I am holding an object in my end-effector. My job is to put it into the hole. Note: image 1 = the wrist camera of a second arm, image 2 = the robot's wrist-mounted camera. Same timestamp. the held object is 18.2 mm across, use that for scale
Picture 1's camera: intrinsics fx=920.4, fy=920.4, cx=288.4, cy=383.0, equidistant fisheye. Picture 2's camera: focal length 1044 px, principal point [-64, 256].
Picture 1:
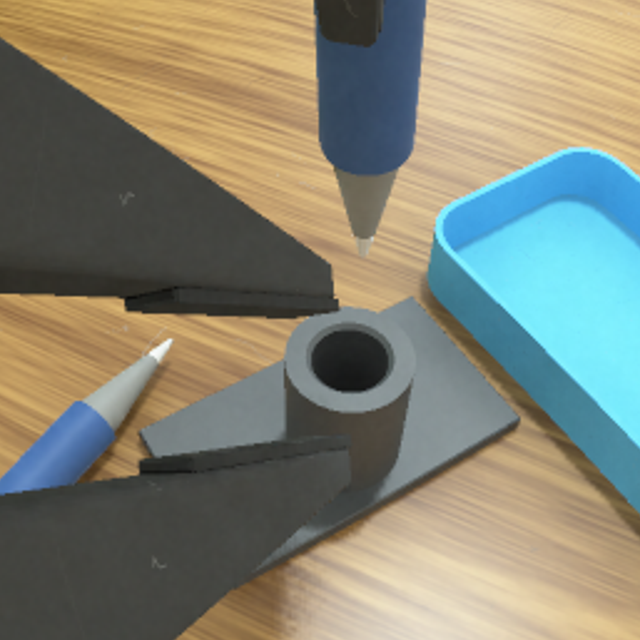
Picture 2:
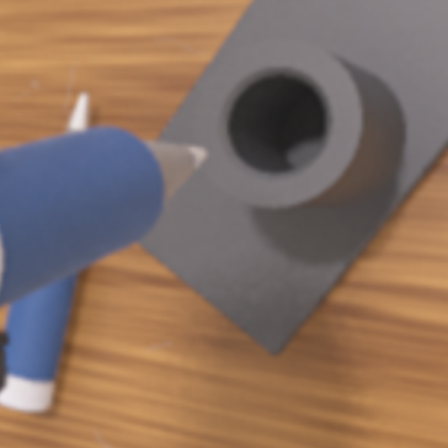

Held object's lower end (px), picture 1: [363, 254]
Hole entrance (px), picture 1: [350, 357]
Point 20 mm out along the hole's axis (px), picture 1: [354, 311]
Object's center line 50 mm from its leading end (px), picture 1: [367, 103]
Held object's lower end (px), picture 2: [201, 154]
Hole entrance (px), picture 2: [273, 123]
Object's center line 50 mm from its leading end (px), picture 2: [75, 199]
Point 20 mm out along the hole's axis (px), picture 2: [243, 116]
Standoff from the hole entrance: 52.6 mm
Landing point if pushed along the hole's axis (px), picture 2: [289, 165]
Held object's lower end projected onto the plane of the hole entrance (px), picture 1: [351, 386]
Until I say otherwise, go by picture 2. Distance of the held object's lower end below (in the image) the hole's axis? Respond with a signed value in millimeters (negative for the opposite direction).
8.3
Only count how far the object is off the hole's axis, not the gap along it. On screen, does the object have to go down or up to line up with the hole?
Up
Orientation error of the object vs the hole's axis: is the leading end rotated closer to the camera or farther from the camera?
Farther
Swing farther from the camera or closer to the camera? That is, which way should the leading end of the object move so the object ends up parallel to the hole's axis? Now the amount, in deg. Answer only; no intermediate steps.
Closer, 3°
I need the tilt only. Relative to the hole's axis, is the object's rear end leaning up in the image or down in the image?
Down
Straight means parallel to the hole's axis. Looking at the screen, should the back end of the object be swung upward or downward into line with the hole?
upward
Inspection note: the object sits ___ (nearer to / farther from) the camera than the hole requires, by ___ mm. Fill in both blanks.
Nearer to, 5.6 mm
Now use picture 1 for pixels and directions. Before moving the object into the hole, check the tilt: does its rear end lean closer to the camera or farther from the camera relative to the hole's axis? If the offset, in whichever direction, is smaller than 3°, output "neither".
Closer
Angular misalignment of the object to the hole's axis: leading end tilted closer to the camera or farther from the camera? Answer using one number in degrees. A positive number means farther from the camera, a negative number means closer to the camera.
10
